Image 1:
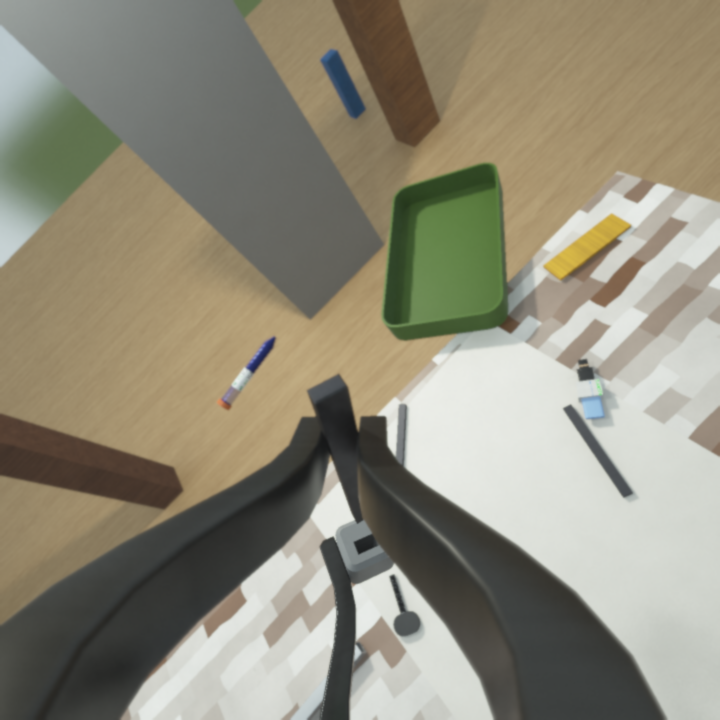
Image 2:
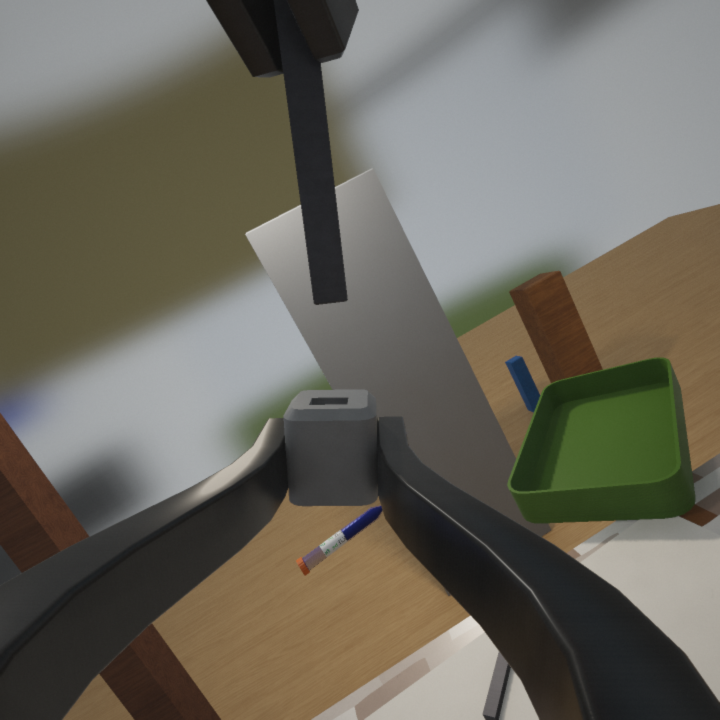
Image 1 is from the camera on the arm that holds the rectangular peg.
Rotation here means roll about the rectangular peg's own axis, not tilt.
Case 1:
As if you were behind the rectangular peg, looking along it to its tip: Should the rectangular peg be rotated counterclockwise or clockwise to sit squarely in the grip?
clockwise
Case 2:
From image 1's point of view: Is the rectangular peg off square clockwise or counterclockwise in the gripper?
counterclockwise
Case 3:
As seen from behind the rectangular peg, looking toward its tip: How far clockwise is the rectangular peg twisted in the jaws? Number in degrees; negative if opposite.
-30.5
